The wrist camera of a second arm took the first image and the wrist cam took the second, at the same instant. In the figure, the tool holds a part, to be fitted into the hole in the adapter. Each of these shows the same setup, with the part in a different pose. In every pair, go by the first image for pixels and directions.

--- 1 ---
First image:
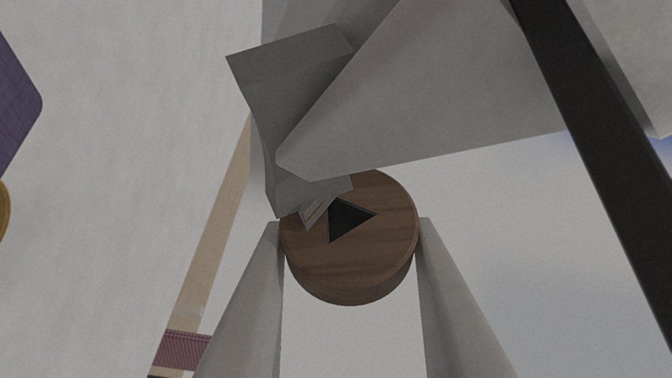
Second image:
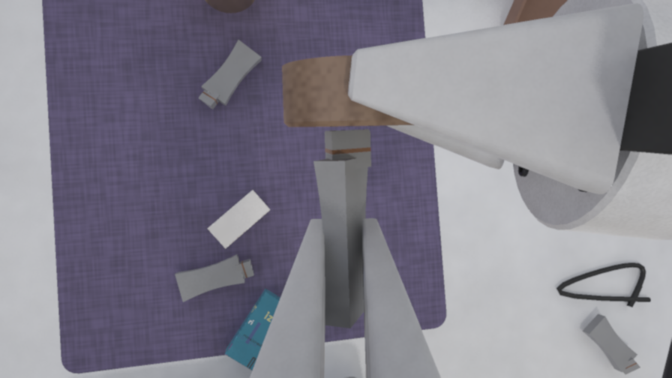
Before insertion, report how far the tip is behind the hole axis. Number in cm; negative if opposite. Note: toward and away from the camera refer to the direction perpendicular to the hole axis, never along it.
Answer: 0.4
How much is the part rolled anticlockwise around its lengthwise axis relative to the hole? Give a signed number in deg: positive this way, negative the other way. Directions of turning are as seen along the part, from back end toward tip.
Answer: 20
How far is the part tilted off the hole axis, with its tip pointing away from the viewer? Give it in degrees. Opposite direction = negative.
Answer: 1

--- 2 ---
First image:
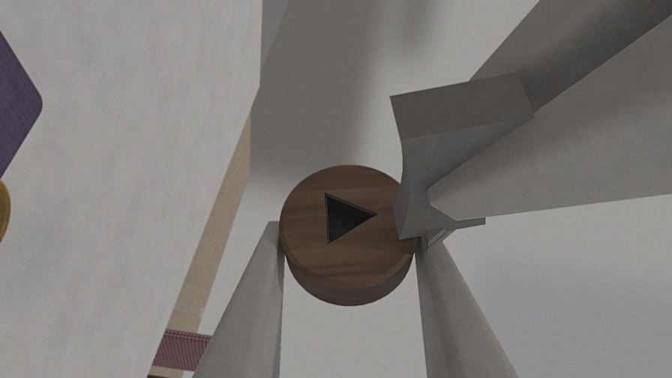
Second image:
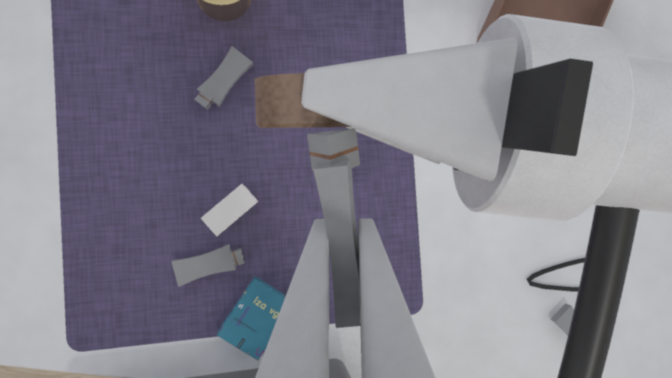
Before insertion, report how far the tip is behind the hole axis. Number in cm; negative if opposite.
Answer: 0.0
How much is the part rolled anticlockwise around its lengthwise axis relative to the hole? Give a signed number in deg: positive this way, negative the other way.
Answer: 4
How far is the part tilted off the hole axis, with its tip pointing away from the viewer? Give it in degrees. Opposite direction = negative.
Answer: 8

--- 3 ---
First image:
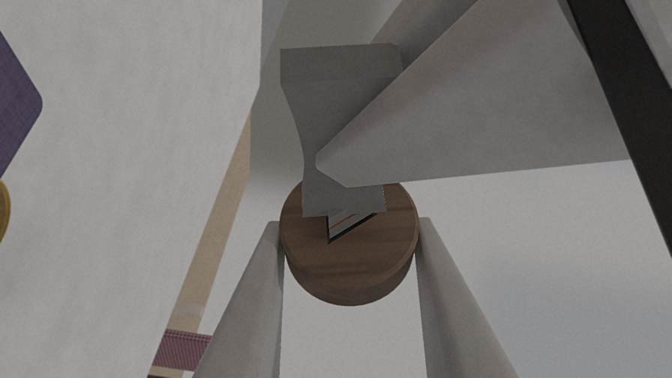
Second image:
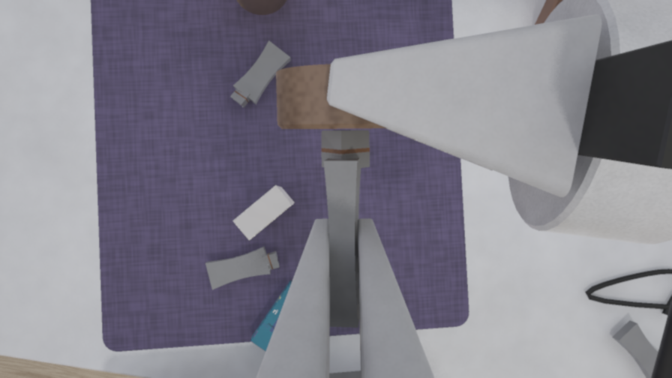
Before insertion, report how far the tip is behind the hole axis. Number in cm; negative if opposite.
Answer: 0.0
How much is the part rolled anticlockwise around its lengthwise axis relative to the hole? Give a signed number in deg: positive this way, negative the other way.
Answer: 0
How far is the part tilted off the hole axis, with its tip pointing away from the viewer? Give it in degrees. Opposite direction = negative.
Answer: 0

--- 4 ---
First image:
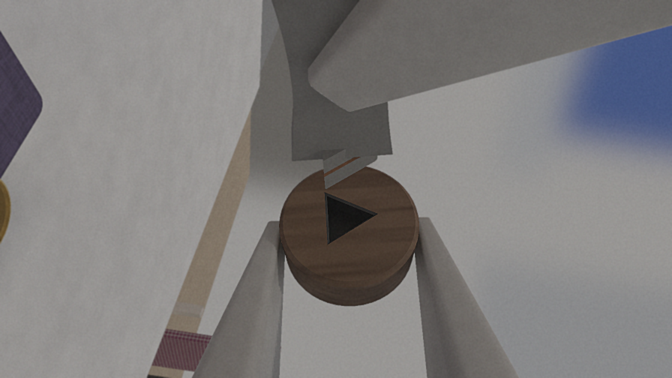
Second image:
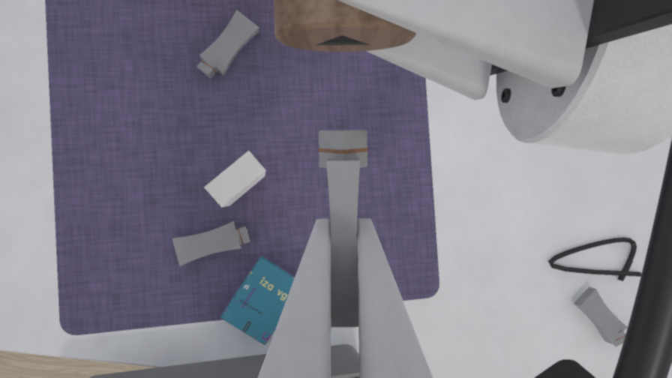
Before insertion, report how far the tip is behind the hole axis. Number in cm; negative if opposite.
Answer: 0.0
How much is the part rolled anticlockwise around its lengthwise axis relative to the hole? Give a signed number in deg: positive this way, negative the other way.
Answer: 0
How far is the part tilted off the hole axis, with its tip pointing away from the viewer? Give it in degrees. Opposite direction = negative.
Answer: 0

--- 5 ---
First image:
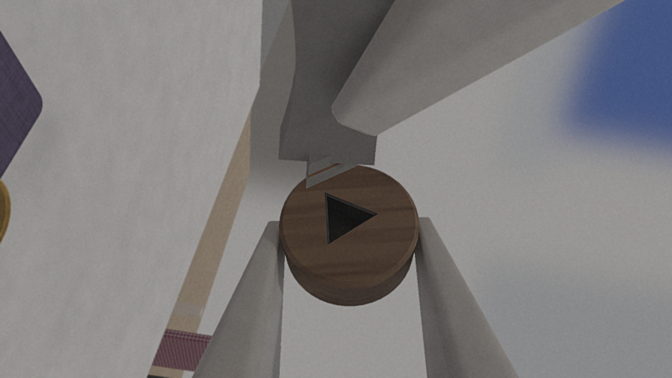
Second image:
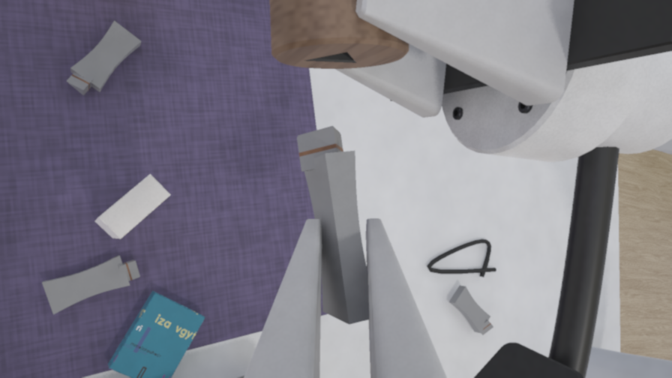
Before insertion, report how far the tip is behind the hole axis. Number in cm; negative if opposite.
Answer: 0.3
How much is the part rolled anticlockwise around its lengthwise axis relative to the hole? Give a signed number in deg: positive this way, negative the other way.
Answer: -3
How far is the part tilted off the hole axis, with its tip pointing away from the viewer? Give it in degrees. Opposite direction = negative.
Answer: 4
